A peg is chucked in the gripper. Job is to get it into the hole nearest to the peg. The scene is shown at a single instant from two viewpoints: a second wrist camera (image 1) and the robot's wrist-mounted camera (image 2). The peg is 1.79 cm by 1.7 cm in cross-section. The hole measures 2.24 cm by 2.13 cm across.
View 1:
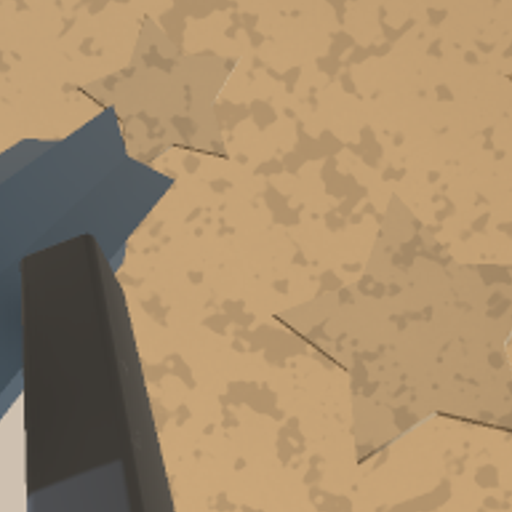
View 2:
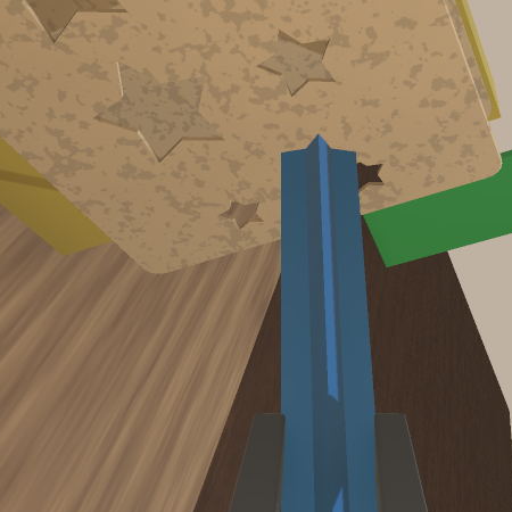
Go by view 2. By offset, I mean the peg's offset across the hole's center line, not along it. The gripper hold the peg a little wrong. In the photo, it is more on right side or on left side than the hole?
Right side
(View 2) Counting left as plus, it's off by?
-6.3 mm
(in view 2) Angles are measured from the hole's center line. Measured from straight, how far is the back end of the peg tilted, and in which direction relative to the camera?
5°, away from the camera
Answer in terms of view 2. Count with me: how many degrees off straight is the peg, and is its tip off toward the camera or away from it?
5 degrees, toward the camera.
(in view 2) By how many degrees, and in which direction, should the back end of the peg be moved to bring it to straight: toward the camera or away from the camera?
5°, toward the camera
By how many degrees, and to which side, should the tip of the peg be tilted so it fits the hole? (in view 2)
3° to the right
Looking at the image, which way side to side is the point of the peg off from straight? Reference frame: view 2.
Left
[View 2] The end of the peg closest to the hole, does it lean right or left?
It leans left.
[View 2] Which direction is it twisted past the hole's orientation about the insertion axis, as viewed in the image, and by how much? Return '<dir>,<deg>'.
clockwise,25
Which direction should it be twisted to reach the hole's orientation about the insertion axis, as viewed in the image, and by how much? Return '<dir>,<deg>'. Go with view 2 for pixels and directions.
counterclockwise,25
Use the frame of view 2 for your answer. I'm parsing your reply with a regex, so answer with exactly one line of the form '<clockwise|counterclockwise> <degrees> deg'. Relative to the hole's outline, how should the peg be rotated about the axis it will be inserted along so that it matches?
counterclockwise 25 deg
